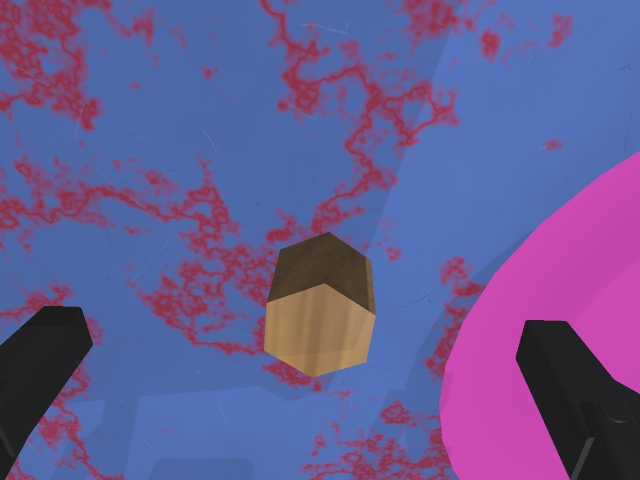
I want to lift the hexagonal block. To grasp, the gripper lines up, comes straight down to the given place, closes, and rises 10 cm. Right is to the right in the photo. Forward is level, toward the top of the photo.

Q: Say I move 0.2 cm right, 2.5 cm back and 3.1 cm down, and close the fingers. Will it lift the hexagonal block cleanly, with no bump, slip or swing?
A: Yes.
